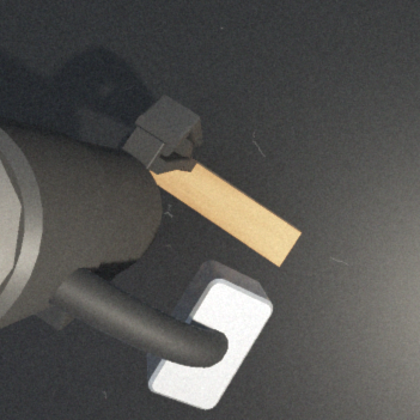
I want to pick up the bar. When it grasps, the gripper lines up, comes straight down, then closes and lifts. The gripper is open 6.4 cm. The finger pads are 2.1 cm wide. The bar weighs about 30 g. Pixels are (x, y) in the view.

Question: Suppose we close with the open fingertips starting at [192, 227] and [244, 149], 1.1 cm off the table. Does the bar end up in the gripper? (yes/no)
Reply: yes
